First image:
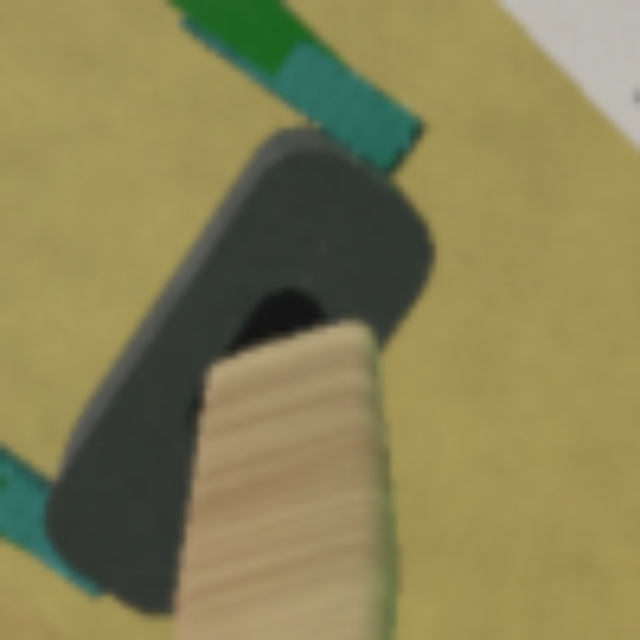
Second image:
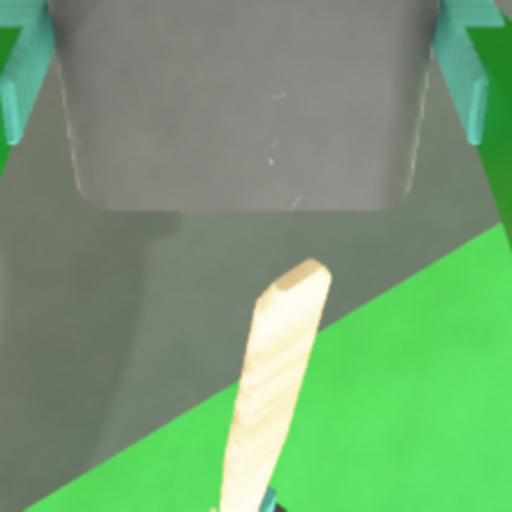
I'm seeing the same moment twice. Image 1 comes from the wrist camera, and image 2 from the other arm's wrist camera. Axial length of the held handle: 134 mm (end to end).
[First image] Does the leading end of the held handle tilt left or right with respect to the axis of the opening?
Right

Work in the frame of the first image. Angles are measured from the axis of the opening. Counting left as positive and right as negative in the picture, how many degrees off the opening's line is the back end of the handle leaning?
2°

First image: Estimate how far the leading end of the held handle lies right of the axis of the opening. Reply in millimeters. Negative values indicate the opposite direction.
2

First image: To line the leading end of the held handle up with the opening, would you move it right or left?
Left

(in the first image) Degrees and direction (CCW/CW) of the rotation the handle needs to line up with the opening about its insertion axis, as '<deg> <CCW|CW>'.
38 CCW

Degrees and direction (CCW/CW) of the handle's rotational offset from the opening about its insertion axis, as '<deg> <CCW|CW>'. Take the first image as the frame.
38 CW

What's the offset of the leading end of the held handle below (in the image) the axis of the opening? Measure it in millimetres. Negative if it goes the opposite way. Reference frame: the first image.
-5

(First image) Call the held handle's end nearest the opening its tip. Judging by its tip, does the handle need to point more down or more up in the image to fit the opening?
down

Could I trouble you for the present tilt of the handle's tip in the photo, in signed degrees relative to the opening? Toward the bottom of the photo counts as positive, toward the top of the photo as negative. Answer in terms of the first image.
-6°
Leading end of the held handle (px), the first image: (292, 354)
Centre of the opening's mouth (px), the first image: (258, 373)
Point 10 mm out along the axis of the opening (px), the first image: (259, 391)
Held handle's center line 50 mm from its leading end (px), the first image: (287, 569)
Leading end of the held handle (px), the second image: (297, 275)
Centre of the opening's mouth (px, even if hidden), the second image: (261, 154)
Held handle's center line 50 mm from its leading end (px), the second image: (258, 434)
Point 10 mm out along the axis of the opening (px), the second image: (260, 204)
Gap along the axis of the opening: 25 mm
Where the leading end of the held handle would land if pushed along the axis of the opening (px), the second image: (304, 160)
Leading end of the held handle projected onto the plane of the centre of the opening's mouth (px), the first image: (286, 313)

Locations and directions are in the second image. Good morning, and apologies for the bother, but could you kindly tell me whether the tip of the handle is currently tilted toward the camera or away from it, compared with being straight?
Toward
